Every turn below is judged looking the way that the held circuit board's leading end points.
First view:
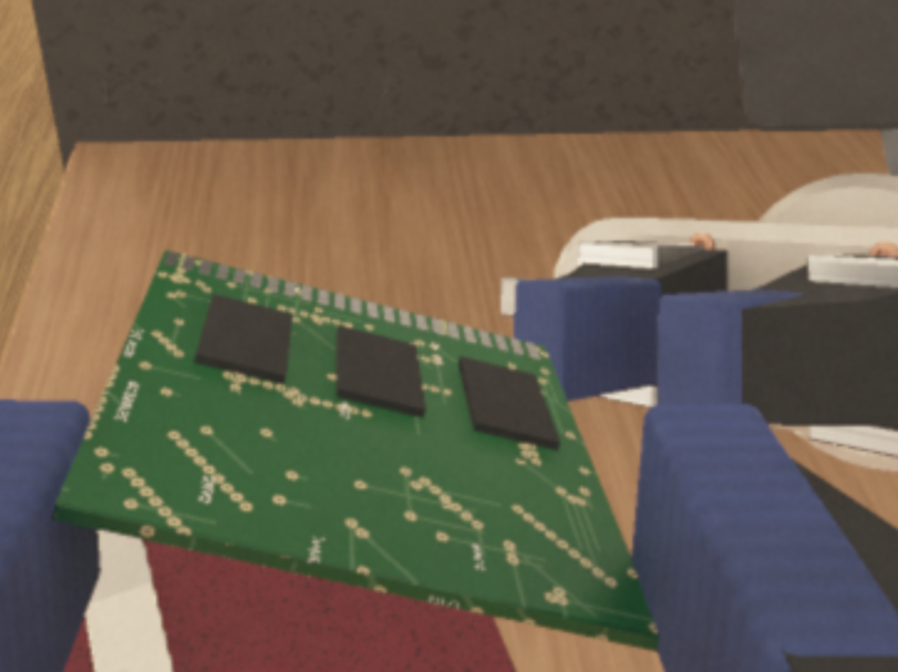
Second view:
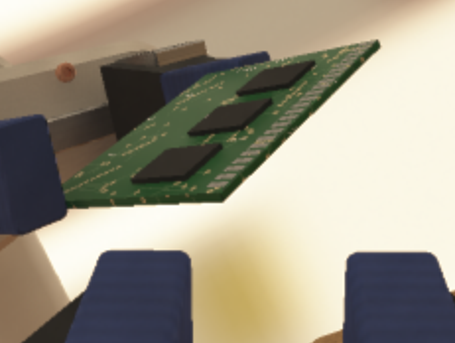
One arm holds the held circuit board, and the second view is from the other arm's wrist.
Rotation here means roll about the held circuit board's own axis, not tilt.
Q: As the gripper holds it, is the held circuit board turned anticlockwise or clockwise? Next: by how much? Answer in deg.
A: 16° clockwise
